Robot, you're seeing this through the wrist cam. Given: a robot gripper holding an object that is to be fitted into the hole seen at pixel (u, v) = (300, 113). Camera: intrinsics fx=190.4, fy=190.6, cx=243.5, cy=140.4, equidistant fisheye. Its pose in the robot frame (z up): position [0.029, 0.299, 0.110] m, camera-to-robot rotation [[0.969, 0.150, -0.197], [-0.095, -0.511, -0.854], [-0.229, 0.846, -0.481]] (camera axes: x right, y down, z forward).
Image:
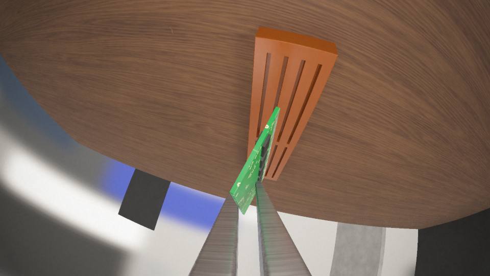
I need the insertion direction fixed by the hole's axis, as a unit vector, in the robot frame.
[0.00, 0.00, -1.00]
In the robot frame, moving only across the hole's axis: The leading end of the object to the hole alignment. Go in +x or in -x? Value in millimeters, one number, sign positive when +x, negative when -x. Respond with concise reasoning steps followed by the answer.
Move right ≈ 18.1 mm, along [1.00, 0.02, 0.00]
Move away from the camera ≈ 14.2 mm, along [0.02, -1.00, 0.00]
x: 18.1 × 1.0 + 14.2 × 0.02 = 18.4 mm
Answer: 18.4
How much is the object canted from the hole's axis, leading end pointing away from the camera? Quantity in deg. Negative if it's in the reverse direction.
-3
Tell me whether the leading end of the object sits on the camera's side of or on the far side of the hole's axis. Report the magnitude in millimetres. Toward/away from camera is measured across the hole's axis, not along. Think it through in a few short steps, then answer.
Leading end at (267, 155), hole at (300, 113)
Gap along the axis ≈ 46.4 mm
Pushed straight in, it lands at (278, 98)
Its miss has a component of 12.6 px towards the camera
Scale that way ≈ 0.89 px/mm
Offset = 12.6 / 0.89 = 14.2 mm
Answer: Camera's side, 14.2 mm
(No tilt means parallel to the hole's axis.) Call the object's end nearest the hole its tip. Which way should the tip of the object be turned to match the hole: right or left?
Left
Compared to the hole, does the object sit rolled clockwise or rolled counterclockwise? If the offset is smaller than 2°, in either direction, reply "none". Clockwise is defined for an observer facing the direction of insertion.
none
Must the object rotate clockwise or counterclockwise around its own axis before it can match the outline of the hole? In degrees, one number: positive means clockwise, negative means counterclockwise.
1
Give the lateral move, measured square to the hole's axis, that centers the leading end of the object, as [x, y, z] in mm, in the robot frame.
[18.4, -13.8, 0.0]
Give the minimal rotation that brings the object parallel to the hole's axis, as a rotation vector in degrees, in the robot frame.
[-3, 15, 0]
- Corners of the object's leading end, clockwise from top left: (275, 110), (279, 111), (264, 176), (262, 175)
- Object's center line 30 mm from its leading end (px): (244, 201)
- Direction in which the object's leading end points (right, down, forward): [0.46, -0.80, 0.37]
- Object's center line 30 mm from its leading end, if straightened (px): (257, 205)
